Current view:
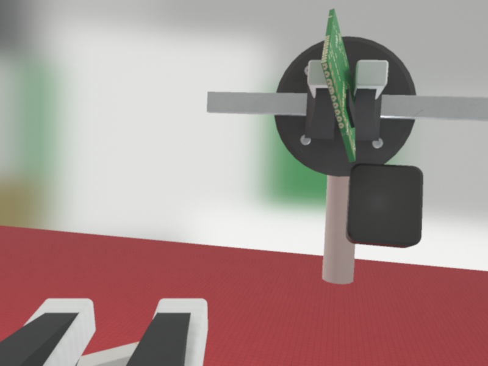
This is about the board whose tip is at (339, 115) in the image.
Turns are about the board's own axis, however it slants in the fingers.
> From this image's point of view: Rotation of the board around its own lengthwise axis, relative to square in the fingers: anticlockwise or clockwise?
anticlockwise

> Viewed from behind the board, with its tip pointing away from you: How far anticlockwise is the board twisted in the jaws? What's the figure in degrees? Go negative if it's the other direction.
-17

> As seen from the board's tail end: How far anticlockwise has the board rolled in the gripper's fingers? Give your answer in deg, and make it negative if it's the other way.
-17
